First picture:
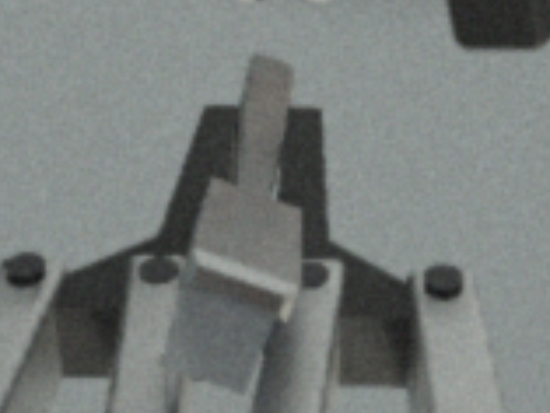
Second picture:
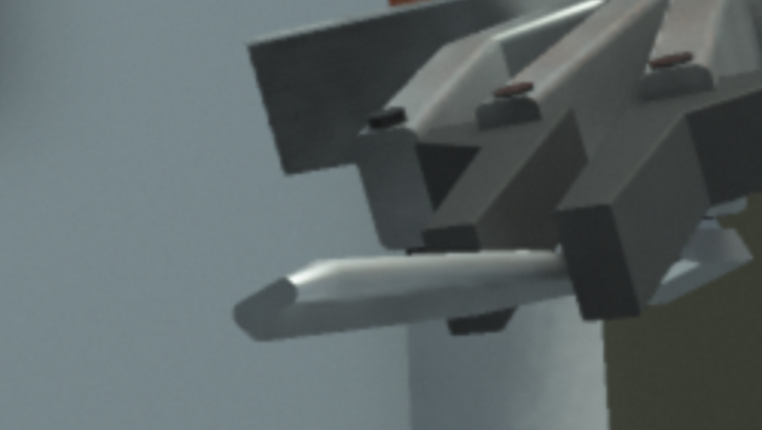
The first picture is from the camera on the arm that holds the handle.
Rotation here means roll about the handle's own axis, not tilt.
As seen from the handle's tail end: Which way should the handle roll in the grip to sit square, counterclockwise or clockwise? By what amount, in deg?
counterclockwise, 20°
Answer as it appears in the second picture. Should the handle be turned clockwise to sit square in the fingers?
yes
